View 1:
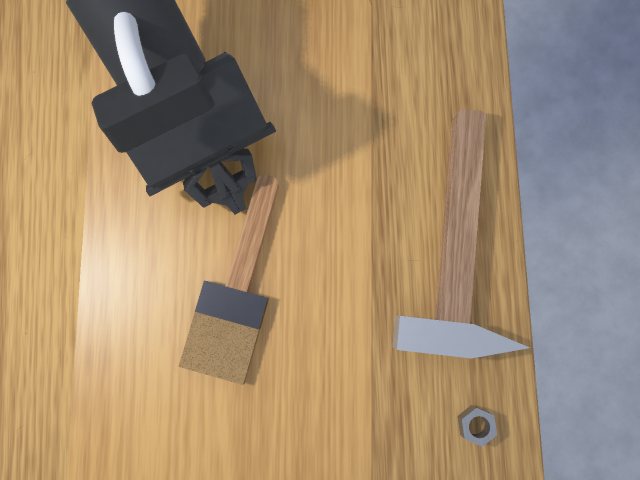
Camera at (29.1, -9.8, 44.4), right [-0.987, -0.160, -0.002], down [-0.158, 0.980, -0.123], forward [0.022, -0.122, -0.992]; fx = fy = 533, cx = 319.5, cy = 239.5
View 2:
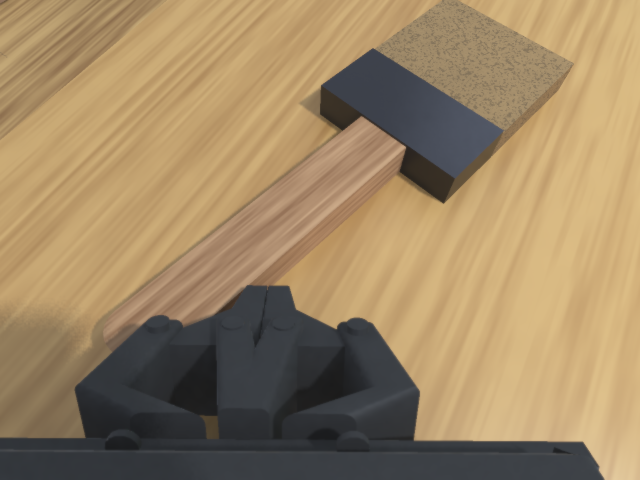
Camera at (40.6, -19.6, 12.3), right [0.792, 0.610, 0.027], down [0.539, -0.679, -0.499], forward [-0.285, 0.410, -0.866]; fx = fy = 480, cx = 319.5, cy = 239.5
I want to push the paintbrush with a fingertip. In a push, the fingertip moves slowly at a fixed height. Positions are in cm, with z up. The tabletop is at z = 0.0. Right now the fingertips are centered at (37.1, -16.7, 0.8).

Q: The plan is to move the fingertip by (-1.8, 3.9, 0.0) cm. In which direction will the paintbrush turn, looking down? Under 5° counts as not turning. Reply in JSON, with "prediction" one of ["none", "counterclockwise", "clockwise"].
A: {"prediction": "clockwise"}

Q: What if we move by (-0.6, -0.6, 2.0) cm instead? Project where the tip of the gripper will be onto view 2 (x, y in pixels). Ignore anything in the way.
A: (221, 288)

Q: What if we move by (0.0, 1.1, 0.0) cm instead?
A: (295, 285)

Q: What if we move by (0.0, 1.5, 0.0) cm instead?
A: (306, 273)
